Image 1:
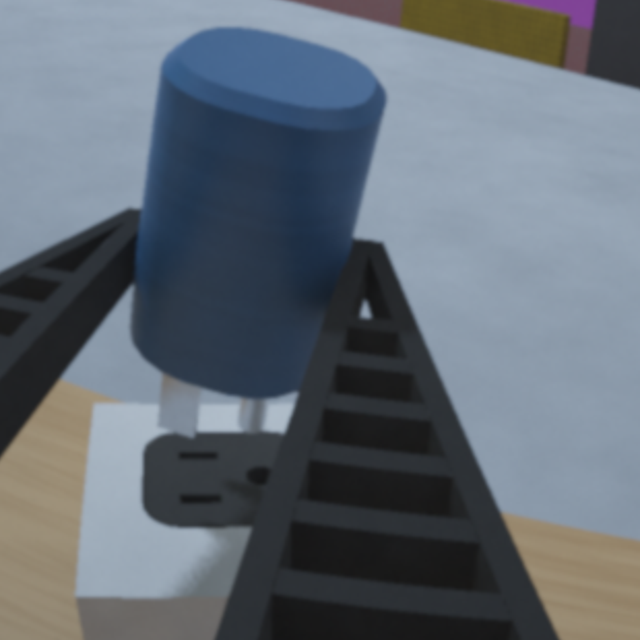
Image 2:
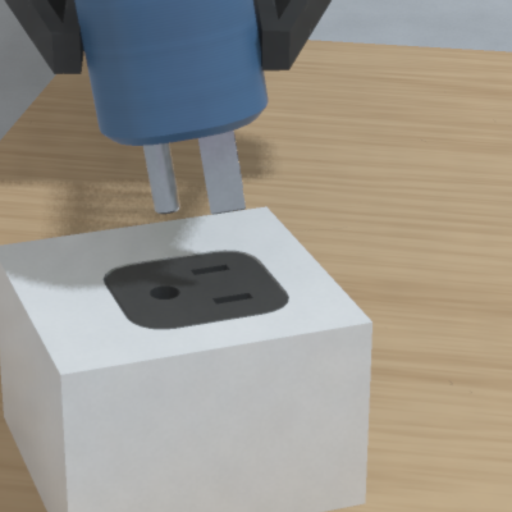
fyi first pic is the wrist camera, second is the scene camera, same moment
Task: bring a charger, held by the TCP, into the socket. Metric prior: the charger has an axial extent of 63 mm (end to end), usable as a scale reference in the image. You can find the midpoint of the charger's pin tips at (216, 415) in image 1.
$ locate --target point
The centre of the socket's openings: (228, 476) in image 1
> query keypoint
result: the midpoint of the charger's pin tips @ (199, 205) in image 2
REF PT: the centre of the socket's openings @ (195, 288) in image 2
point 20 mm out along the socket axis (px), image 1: (227, 382)
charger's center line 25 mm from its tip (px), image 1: (235, 296)
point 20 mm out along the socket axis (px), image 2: (193, 188)
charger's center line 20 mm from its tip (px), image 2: (181, 99)
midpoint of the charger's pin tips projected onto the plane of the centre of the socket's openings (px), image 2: (200, 280)
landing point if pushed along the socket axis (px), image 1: (217, 486)

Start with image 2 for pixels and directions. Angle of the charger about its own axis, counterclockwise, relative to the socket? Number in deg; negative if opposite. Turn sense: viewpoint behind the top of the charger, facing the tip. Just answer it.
-17

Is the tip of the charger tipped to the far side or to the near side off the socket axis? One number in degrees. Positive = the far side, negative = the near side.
-7

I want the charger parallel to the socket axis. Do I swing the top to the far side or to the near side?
near side

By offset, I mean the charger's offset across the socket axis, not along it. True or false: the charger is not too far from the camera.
False

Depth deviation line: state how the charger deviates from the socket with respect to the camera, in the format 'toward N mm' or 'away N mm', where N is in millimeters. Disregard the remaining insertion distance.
away 3.2 mm
